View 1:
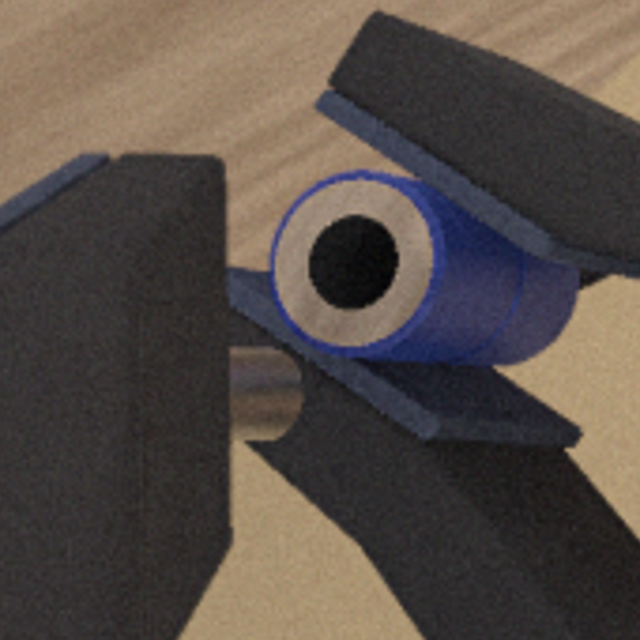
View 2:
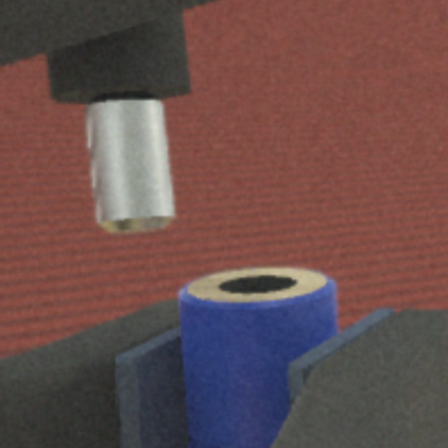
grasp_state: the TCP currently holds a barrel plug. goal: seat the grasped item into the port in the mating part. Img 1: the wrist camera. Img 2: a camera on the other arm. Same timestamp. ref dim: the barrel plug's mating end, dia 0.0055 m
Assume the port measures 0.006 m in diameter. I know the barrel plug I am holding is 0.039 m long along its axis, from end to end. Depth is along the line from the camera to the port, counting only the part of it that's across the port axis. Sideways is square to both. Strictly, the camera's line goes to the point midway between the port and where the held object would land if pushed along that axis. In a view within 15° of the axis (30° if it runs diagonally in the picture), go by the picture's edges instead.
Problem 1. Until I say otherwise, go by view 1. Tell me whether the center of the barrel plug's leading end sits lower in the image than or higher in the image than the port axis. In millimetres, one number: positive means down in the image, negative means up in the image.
8
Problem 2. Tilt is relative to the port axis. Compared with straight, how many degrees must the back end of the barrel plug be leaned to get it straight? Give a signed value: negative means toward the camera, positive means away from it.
-17°
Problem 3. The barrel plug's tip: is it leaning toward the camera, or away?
toward
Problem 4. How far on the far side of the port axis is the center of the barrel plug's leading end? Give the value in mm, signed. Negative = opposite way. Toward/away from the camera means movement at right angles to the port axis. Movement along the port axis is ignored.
1
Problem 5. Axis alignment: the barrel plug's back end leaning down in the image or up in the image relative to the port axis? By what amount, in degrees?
Down, 2 deg
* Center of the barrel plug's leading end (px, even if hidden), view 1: (278,394)
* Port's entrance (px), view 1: (353,262)
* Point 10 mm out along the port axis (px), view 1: (277,251)
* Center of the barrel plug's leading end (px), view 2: (137,230)
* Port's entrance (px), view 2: (258,284)
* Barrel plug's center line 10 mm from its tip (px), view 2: (123,107)
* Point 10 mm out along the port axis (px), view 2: (251,166)
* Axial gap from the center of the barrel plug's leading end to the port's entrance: 5 mm
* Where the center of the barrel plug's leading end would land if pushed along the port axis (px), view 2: (142,289)
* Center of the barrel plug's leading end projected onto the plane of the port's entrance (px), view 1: (315,396)
